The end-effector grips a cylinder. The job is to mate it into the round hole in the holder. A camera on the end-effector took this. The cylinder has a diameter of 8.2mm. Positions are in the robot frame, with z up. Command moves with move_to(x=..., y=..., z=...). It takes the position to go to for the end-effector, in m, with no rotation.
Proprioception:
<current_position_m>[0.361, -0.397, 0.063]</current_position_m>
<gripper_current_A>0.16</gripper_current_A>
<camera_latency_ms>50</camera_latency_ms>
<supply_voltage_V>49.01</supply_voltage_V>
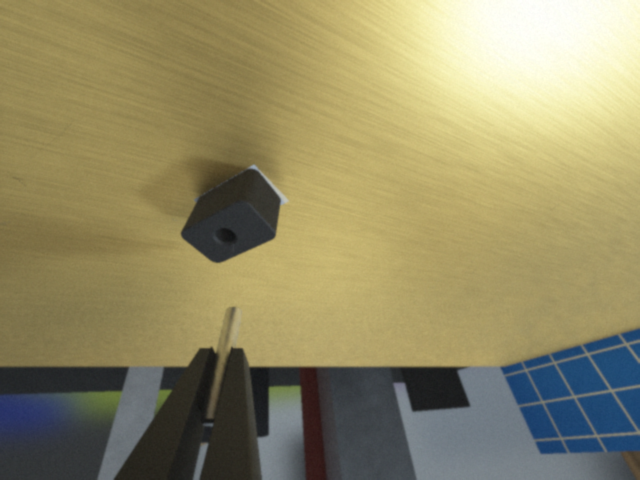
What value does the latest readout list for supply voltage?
49.01 V
